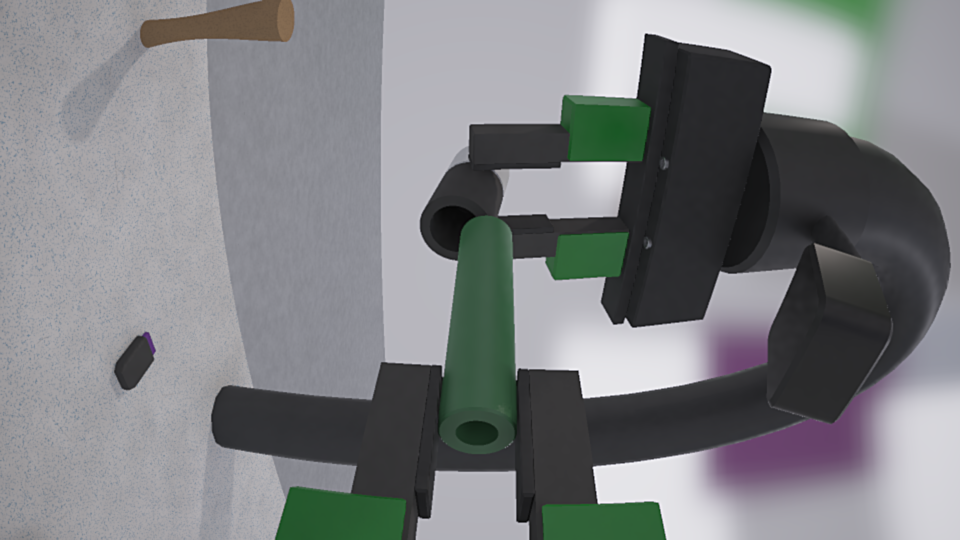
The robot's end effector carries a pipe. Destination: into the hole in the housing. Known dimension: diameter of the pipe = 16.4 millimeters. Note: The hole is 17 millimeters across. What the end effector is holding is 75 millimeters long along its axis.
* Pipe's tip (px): [486, 238]
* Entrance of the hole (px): [455, 229]
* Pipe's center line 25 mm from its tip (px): [484, 285]
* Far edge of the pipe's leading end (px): [478, 258]
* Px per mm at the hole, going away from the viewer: 2.7
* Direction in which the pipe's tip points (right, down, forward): [0.04, -0.58, 0.81]
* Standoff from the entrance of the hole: 1.2 mm
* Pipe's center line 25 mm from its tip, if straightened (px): [472, 282]
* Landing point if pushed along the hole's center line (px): [486, 236]
